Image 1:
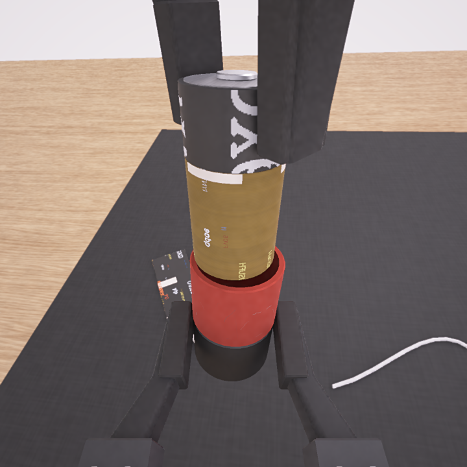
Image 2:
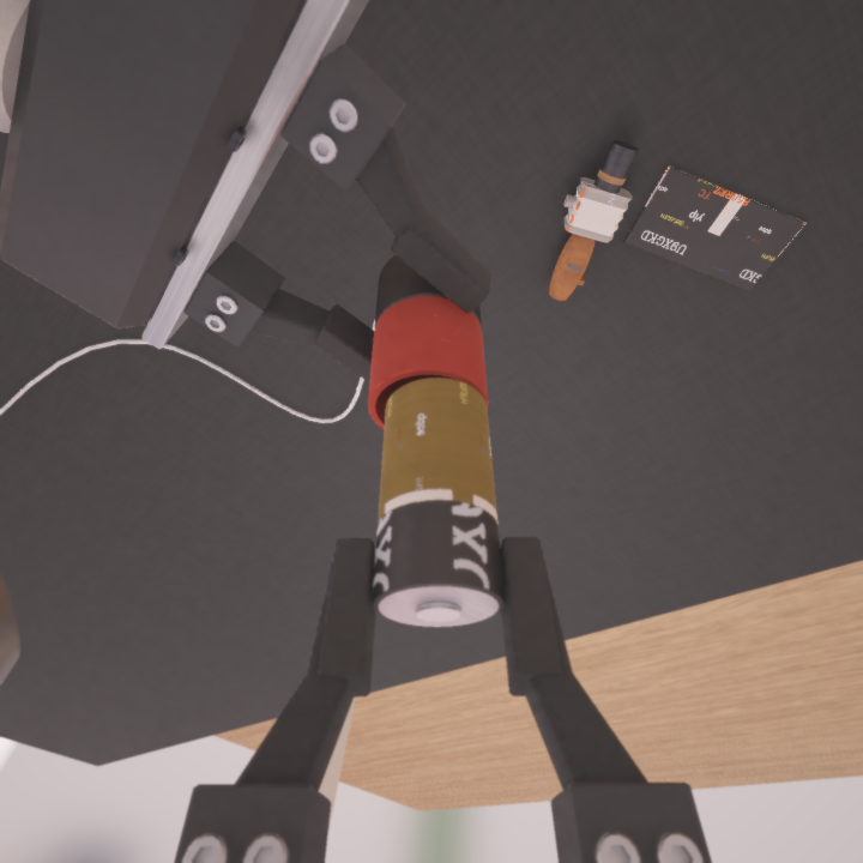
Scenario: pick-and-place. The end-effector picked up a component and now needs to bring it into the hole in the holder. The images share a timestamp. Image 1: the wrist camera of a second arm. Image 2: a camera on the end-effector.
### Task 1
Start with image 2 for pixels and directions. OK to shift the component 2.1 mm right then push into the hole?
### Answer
Not yet. That move goes the wrong way. Tilt the component's rear end 3° away from the camera, pivoting on its tip. Shift the component 2.1 mm left. Then push it straight in.
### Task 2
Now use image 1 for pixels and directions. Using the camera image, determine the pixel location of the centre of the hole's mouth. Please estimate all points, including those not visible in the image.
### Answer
[237, 257]
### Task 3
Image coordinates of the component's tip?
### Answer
[233, 252]
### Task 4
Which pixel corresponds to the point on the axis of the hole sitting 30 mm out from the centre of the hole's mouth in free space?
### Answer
[244, 168]
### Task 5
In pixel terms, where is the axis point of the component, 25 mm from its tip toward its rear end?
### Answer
[235, 182]
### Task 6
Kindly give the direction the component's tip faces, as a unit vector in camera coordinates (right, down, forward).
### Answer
[-0.01, 0.81, 0.59]
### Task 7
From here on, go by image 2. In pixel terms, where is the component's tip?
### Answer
[436, 411]
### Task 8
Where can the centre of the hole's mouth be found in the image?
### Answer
[428, 409]
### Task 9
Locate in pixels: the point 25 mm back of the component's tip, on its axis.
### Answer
[437, 497]
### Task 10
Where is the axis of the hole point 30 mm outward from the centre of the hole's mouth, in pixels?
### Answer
[428, 516]
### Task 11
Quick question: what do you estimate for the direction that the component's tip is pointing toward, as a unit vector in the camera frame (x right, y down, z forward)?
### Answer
[0.00, -0.79, 0.61]
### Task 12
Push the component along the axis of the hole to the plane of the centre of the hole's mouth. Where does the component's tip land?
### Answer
[436, 409]
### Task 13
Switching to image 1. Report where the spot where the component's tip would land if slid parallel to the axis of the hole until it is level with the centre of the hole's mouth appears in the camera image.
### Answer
[233, 254]
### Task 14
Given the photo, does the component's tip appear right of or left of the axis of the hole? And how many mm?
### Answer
1.3 mm left
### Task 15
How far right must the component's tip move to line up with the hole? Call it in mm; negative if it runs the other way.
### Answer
+1.3
